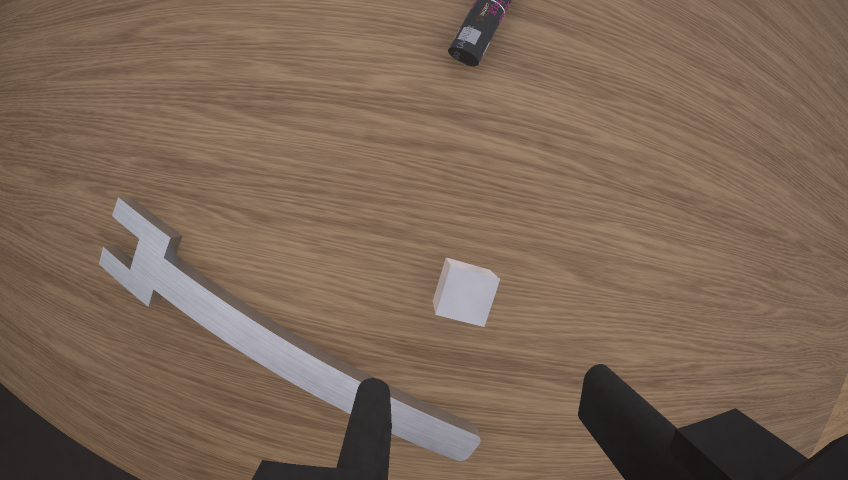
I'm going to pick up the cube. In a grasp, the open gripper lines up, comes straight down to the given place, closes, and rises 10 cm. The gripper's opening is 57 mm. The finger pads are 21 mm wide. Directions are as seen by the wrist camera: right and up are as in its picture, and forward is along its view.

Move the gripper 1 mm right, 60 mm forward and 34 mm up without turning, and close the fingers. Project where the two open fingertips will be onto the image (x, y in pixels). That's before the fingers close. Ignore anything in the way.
[403, 271] and [532, 268]

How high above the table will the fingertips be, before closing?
17 mm

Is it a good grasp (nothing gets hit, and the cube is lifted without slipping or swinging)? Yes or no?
Yes
